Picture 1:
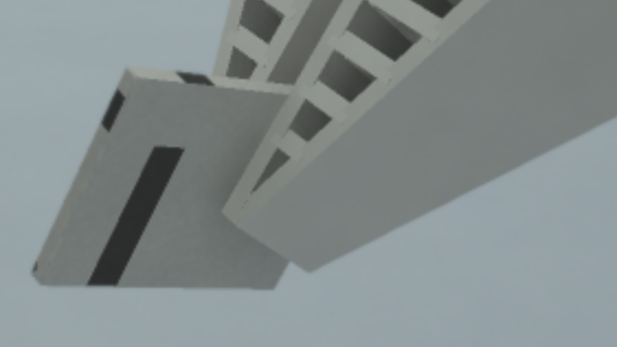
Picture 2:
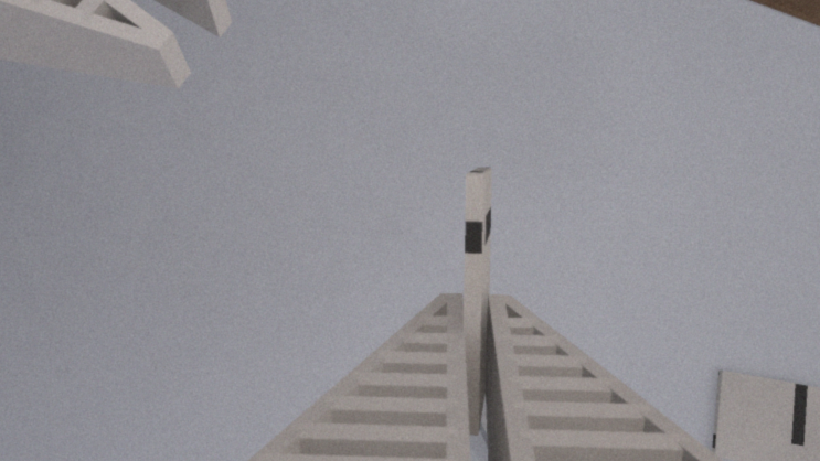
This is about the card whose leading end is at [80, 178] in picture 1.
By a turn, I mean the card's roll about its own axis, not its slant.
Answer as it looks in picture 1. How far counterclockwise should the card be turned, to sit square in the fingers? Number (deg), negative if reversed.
5.6
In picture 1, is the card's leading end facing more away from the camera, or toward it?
Toward
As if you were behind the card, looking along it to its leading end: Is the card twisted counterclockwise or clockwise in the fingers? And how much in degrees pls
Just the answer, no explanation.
5.6 degrees counterclockwise
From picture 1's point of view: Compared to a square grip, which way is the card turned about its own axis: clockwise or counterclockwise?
Clockwise
